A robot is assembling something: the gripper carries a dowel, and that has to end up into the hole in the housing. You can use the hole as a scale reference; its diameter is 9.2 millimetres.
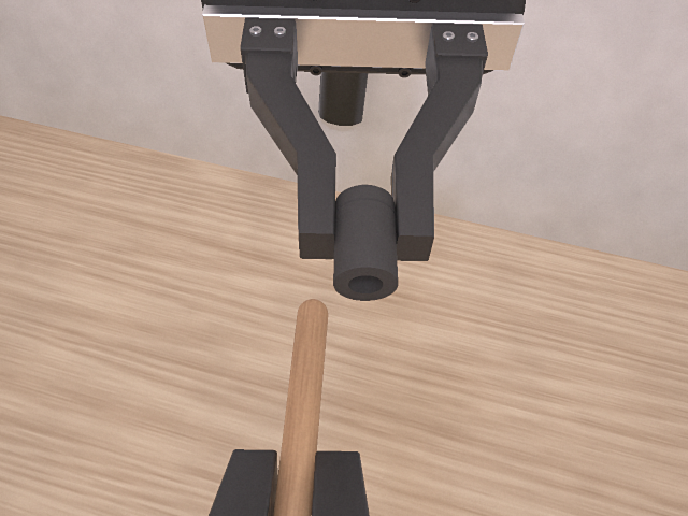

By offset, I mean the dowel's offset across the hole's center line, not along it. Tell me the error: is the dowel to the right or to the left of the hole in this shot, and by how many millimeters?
To the left, 13 millimeters
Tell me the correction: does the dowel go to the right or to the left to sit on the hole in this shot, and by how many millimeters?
To the right, 13 millimeters
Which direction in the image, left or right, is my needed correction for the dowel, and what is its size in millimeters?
Right, 13 mm
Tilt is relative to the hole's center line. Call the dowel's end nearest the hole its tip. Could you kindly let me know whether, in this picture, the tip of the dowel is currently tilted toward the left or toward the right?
The tip is tilted toward the right.
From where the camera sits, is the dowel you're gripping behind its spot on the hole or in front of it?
In front
